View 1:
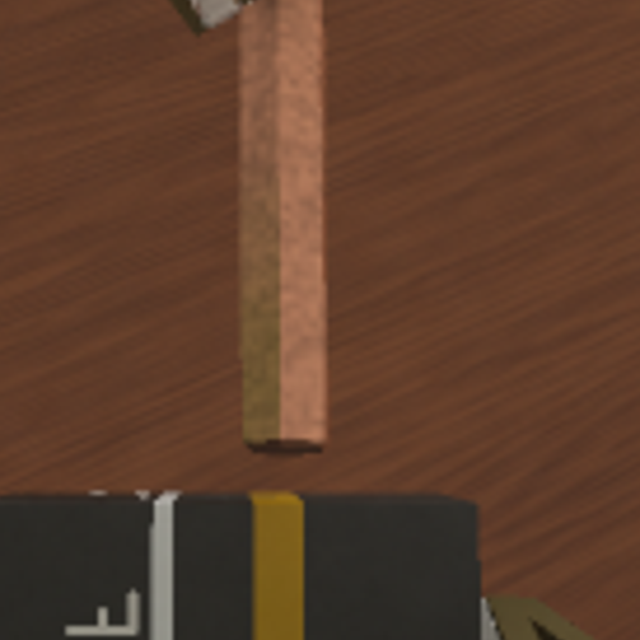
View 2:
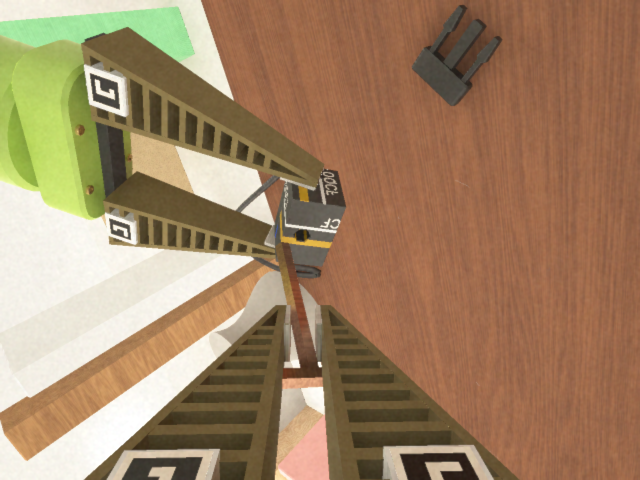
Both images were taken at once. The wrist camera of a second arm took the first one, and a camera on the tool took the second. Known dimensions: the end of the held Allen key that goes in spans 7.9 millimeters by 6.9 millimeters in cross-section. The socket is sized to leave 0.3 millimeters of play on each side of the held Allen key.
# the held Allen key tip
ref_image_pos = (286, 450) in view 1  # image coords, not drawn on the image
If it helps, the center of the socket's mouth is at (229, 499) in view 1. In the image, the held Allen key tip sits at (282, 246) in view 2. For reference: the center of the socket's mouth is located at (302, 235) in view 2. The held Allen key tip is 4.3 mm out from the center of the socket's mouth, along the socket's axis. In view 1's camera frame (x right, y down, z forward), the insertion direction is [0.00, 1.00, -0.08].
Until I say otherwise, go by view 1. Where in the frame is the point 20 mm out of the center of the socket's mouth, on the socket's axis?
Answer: (229, 272)
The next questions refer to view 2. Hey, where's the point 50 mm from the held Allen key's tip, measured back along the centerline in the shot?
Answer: (302, 336)
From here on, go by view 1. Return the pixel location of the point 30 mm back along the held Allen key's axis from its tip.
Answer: (283, 104)
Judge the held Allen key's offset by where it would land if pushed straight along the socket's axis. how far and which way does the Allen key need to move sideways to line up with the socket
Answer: 5 mm left
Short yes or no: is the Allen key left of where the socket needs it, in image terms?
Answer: No
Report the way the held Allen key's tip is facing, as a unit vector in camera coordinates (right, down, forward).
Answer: [0.00, 0.98, -0.21]
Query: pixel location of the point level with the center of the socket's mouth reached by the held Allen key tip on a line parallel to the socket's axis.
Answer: (286, 502)
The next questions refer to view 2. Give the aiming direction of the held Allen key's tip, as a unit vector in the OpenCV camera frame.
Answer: [-0.23, -0.70, 0.67]
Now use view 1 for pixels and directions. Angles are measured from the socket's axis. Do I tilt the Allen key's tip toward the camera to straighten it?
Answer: No.
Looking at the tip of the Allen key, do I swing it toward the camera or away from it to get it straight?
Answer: Away
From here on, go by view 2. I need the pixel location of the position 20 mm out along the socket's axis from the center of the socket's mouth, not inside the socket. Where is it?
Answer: (305, 266)
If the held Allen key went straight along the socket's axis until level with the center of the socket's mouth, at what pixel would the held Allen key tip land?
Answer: (282, 240)
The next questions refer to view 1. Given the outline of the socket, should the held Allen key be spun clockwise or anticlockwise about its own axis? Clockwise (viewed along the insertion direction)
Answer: Anticlockwise
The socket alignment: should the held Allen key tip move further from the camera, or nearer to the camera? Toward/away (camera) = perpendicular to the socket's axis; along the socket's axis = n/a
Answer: Further
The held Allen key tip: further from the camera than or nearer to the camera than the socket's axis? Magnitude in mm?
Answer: Nearer, 9 mm
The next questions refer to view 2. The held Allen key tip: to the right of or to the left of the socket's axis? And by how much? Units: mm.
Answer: Left, 10 mm
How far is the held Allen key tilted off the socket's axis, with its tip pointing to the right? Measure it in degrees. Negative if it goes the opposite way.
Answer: -7.1
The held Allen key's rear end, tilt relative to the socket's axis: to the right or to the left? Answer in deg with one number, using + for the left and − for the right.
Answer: -7.1
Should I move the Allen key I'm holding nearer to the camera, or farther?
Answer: I should move it nearer.
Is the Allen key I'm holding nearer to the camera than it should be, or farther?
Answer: It's farther than it should be.
